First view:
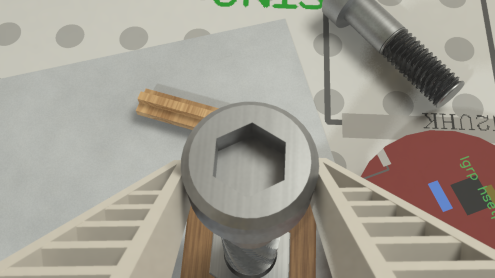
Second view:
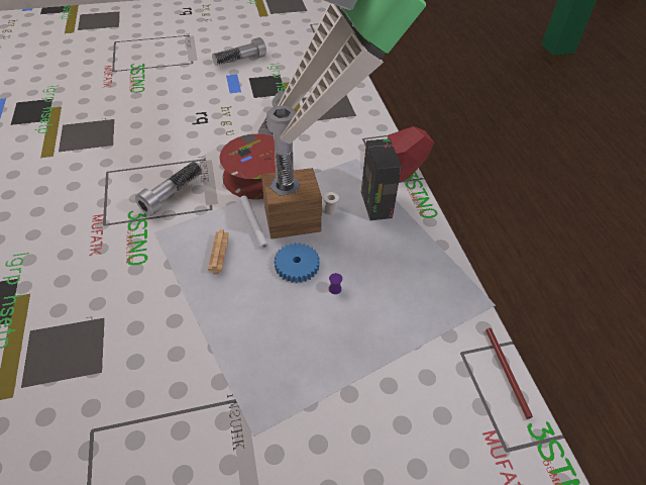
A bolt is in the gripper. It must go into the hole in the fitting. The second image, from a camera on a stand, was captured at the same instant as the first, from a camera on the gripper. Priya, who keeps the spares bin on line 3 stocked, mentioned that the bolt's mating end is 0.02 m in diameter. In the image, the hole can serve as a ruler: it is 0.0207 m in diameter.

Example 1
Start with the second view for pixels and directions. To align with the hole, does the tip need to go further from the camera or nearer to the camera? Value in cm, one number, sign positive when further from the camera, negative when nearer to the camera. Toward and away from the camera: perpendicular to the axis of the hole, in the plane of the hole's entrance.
0.0
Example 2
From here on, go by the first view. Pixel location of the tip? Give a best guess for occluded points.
(250, 249)
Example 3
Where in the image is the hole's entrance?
(250, 252)
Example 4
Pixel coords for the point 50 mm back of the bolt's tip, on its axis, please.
(250, 210)
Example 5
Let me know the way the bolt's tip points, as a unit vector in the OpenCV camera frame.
[0.01, 0.42, 0.91]
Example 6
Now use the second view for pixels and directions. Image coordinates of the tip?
(285, 180)
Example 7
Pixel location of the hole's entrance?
(284, 184)
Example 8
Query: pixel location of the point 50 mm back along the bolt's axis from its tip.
(283, 144)
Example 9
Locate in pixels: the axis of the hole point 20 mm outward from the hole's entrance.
(284, 171)
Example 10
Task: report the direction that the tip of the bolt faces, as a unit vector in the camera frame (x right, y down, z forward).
[-0.02, 0.66, 0.75]
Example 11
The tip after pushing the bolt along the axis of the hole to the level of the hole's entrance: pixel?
(285, 184)
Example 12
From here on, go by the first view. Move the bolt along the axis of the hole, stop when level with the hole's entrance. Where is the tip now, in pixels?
(250, 253)
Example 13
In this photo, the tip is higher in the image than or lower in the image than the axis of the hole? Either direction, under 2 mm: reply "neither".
neither
